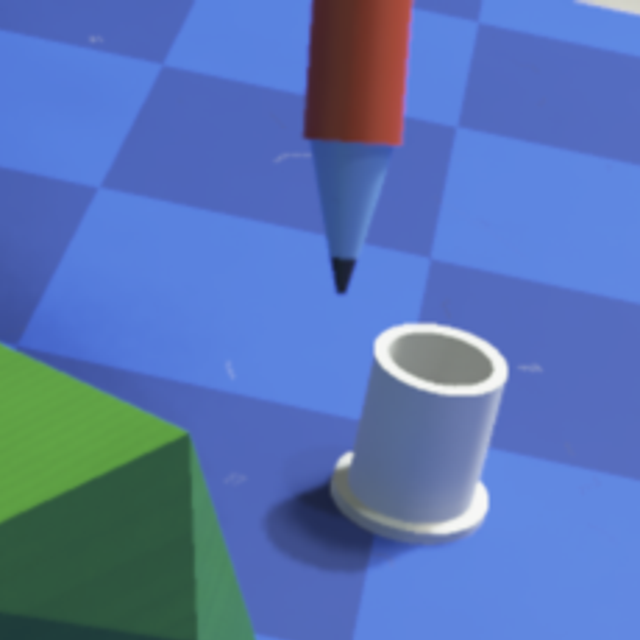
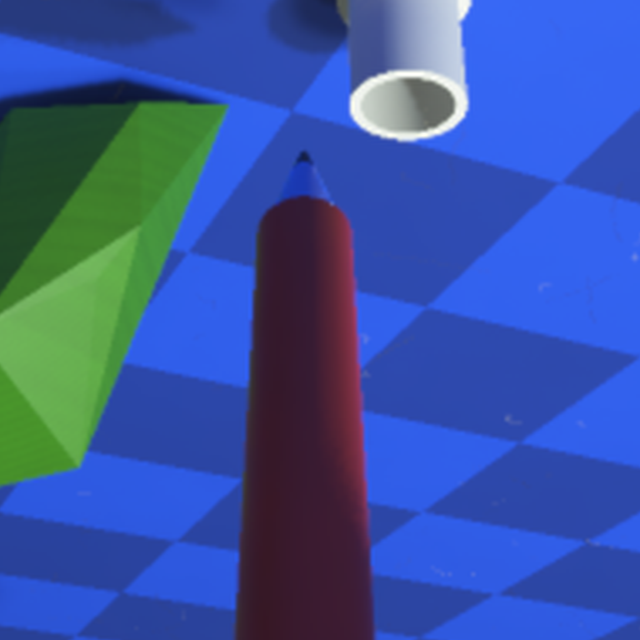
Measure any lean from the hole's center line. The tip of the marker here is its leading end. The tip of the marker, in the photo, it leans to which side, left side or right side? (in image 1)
right

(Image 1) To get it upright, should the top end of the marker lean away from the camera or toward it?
toward

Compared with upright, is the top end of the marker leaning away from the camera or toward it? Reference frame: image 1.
away

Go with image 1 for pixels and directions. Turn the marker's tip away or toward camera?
away

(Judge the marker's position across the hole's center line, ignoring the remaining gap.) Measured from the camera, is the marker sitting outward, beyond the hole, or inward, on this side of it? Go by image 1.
Inward

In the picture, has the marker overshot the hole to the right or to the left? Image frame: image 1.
It has overshot to the left.

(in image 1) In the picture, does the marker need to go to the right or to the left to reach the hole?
It needs to go to the right.
